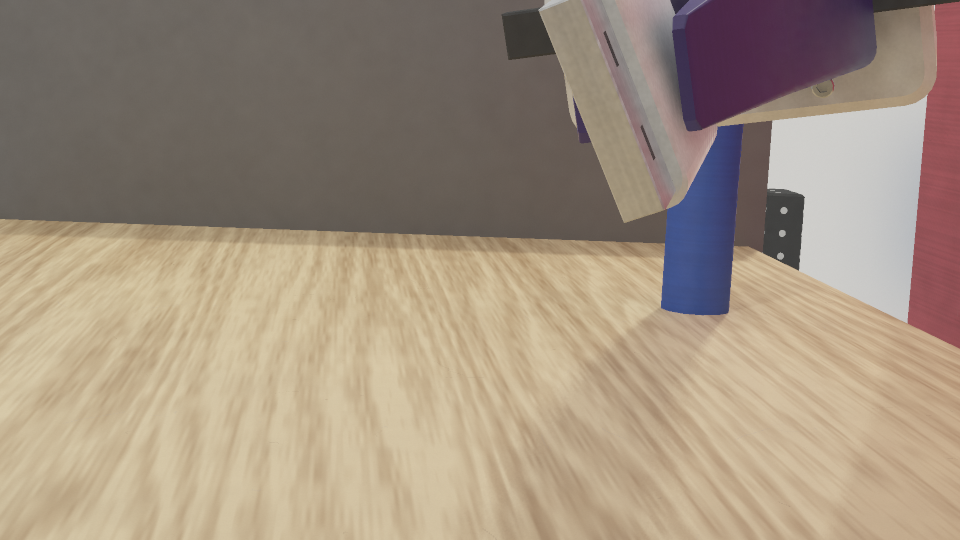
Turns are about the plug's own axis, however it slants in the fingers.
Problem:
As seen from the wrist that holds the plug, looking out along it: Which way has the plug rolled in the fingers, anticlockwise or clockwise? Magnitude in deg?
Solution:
13° clockwise
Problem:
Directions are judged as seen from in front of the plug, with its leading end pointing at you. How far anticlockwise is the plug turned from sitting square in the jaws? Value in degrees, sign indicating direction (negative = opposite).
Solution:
13
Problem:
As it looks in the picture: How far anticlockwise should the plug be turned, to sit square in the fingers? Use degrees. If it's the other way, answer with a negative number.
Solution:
-13
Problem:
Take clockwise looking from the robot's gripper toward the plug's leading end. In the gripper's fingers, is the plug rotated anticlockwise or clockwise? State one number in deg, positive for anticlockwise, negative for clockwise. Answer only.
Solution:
-13
